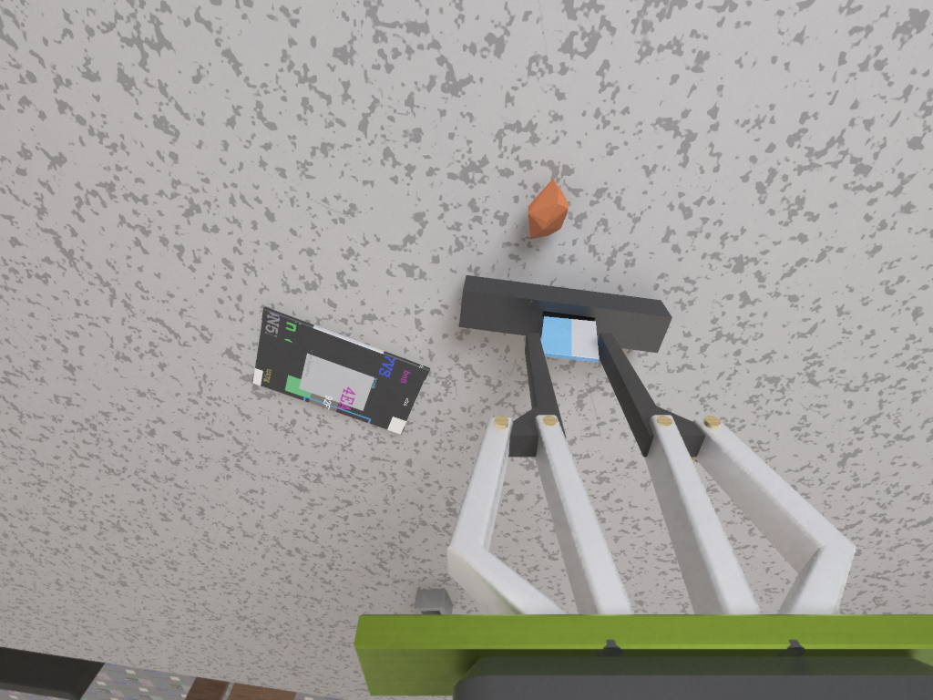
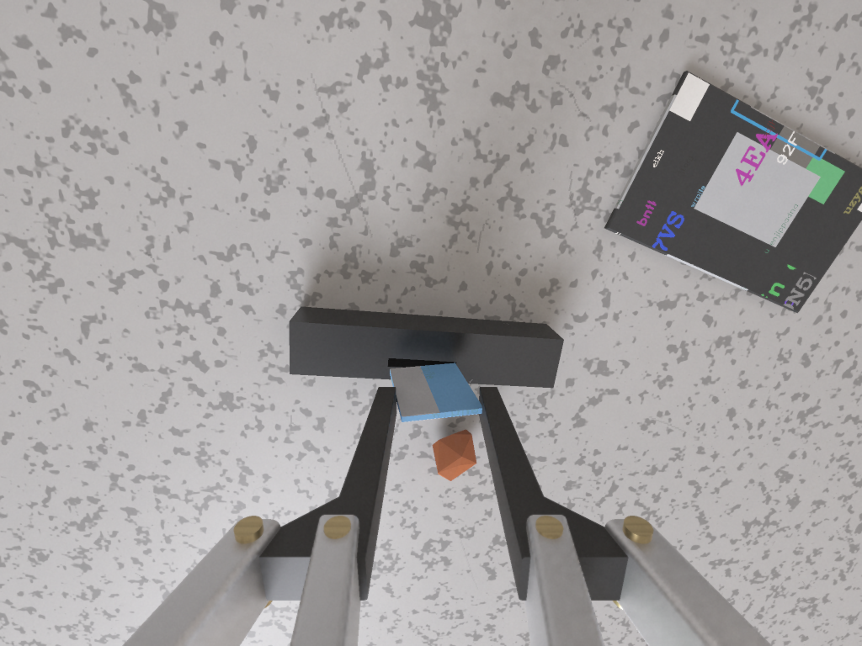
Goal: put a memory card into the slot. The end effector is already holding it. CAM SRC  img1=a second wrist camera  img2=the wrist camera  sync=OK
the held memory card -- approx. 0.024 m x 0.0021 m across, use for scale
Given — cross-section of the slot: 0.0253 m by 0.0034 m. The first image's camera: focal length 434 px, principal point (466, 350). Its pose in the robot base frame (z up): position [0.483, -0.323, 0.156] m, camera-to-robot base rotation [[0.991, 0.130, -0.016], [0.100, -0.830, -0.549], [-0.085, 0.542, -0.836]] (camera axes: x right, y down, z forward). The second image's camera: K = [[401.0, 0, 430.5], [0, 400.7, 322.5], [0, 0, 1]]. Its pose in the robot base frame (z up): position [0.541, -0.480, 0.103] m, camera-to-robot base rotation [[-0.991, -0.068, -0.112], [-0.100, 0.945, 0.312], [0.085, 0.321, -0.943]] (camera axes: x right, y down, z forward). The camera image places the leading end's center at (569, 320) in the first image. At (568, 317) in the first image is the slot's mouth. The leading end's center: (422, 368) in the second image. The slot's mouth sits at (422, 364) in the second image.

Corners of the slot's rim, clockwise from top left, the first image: (543, 310), (595, 317), (593, 323), (541, 317)
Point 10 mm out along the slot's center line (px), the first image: (570, 327)
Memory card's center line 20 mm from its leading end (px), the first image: (569, 342)
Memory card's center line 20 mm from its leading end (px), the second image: (434, 394)
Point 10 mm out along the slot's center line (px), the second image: (424, 376)
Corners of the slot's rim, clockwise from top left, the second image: (388, 358), (456, 362), (455, 370), (387, 366)
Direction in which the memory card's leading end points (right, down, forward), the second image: [-0.20, -0.32, 0.93]
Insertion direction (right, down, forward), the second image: [-0.08, -0.32, 0.94]
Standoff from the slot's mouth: 3 mm
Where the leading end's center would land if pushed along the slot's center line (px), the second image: (422, 364)
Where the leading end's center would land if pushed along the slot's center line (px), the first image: (568, 317)
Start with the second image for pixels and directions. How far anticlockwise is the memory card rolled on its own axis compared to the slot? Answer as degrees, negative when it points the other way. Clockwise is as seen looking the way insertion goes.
6
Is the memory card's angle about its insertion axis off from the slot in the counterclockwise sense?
Yes.
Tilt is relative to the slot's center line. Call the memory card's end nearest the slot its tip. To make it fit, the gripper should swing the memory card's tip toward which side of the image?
Right
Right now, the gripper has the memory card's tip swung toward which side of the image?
Left
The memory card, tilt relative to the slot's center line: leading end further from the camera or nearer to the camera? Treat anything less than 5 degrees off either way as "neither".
neither
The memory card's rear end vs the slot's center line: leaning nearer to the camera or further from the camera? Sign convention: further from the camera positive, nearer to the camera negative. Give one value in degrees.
1
